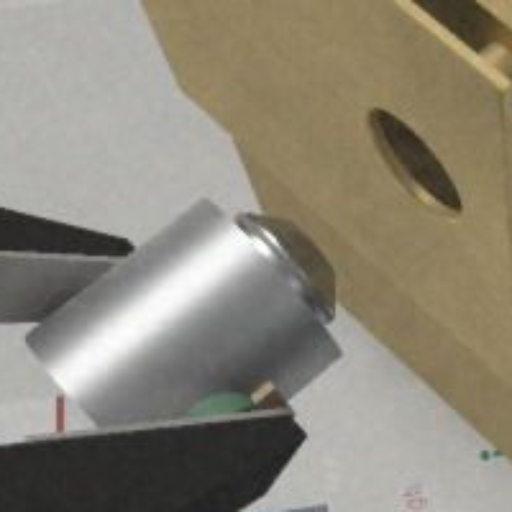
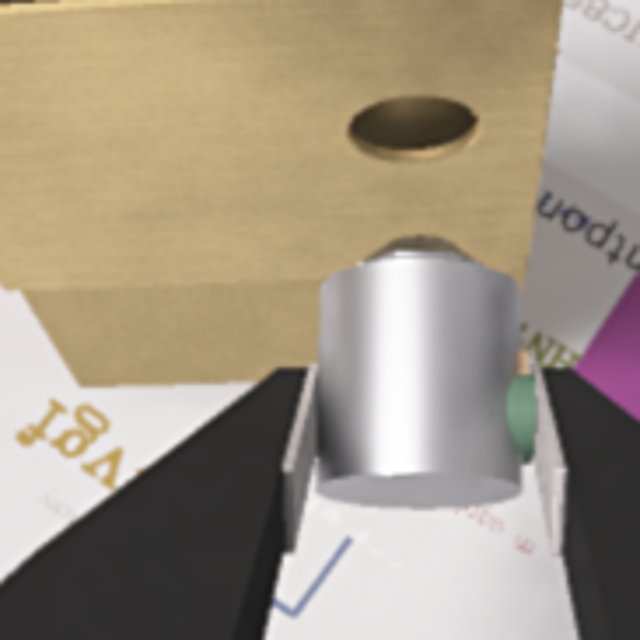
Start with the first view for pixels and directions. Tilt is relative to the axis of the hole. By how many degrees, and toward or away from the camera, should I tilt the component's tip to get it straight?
6.1 degrees, away from the camera.
